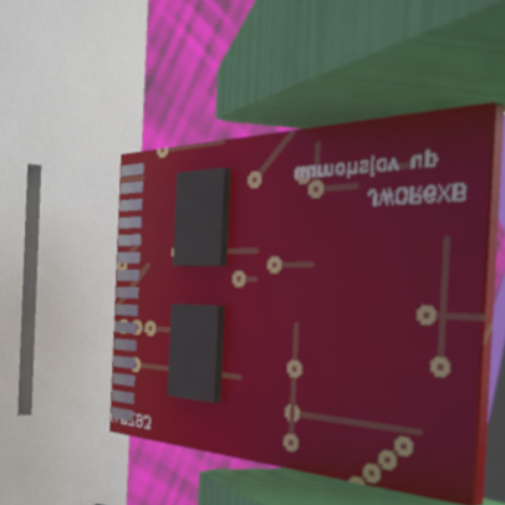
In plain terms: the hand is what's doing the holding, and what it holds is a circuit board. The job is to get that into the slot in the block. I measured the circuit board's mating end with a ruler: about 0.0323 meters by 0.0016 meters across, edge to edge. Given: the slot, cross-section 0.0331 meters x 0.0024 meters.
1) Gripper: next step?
It's lined up and straight, so guide it straight in.

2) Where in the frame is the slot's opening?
(29, 290)

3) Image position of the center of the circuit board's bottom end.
(118, 293)

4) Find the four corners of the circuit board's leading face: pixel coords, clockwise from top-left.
(119, 154), (129, 155), (118, 430), (108, 431)

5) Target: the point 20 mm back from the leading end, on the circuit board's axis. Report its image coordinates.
(259, 298)

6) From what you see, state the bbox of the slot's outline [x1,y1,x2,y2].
[17, 163, 41, 415]

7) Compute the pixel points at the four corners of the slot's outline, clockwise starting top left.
(27, 163), (41, 165), (31, 415), (17, 415)

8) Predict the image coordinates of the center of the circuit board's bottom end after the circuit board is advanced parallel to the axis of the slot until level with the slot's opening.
(29, 290)

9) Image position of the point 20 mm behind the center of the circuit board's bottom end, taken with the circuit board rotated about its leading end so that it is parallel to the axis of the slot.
(258, 298)

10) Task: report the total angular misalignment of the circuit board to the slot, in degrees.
0
